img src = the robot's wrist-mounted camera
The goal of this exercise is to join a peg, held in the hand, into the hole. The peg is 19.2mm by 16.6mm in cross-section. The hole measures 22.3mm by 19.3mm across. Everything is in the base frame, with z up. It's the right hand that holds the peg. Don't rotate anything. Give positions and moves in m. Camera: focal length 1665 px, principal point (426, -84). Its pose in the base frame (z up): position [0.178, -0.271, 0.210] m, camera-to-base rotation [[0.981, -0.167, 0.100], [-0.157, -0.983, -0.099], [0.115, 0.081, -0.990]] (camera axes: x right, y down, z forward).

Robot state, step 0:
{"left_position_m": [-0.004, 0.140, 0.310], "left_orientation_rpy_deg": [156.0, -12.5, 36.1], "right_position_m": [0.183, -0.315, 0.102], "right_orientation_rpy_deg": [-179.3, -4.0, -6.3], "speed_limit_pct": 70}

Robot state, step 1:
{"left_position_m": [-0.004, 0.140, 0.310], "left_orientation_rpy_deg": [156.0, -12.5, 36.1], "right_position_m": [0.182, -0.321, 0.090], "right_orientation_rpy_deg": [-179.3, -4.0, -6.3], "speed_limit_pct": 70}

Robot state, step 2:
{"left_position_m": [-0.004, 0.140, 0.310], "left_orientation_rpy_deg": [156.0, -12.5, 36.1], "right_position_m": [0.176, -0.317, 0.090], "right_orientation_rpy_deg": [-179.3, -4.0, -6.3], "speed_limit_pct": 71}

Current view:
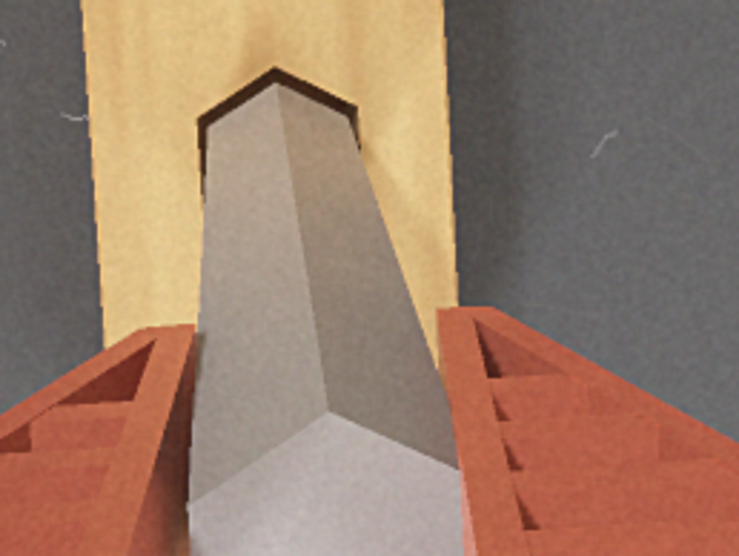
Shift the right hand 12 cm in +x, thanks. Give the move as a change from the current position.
[0.120, 0.000, 0.000]
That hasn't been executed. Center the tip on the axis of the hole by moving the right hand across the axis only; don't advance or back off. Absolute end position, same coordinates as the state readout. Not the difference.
[0.176, -0.317, 0.090]
